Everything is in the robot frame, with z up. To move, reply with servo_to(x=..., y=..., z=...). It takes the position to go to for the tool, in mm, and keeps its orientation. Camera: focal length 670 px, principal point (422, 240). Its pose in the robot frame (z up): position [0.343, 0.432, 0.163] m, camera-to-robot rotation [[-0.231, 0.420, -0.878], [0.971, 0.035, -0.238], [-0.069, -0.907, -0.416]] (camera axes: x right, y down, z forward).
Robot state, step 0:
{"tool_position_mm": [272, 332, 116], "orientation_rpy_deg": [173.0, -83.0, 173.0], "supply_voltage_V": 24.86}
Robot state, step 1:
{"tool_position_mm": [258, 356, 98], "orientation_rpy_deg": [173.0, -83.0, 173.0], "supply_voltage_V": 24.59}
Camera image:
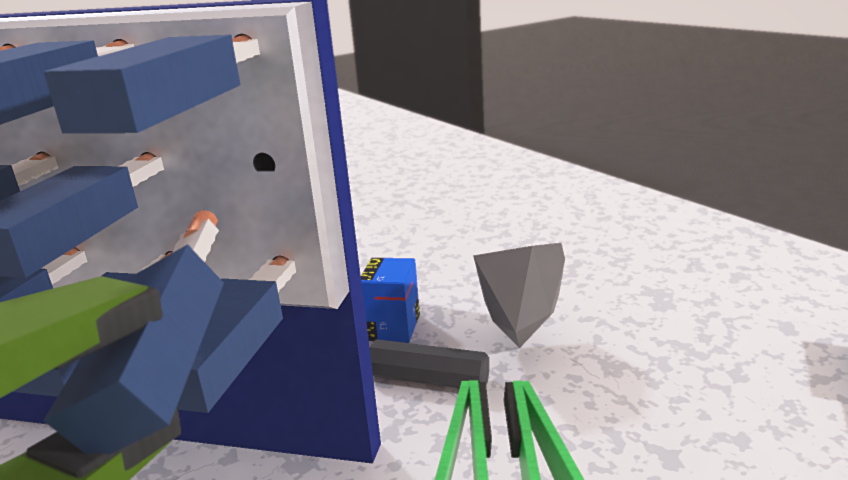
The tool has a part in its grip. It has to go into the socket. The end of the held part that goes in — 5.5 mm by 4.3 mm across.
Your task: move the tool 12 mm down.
servo_to(x=258, y=356, z=86)
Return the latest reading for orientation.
[173.0, -83.0, 173.0]
